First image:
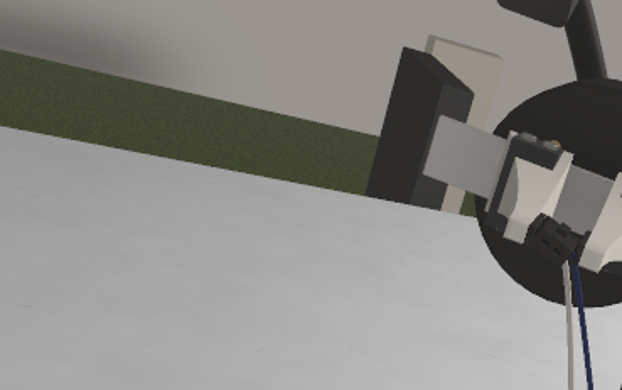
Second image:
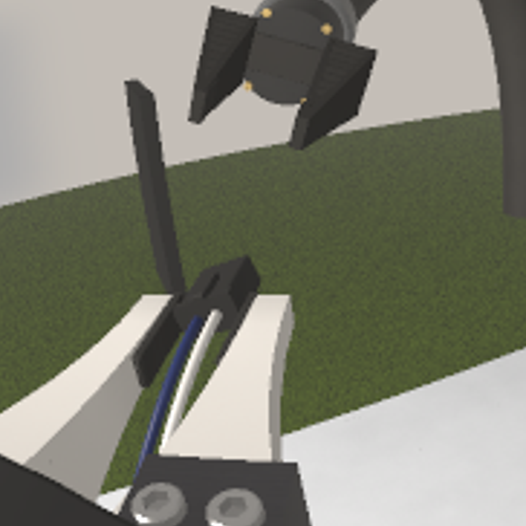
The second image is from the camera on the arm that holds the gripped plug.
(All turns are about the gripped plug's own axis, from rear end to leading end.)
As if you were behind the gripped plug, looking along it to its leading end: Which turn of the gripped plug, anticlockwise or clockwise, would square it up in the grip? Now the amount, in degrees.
18° clockwise
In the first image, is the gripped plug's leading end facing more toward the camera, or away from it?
Toward
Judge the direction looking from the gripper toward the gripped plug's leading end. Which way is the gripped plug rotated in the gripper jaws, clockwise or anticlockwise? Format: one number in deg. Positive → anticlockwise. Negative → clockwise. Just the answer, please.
+18
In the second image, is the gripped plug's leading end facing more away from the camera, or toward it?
Away
